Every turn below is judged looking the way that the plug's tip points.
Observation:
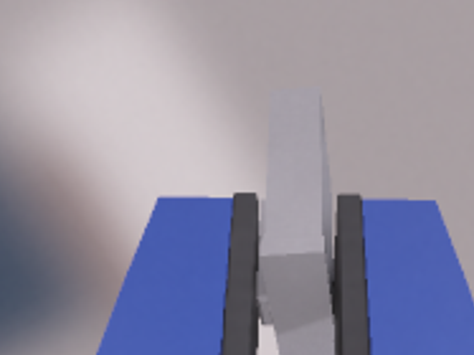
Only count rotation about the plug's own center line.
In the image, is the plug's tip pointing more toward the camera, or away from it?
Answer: Away
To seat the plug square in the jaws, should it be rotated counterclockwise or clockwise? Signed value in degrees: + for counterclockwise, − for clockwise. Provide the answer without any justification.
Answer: -7
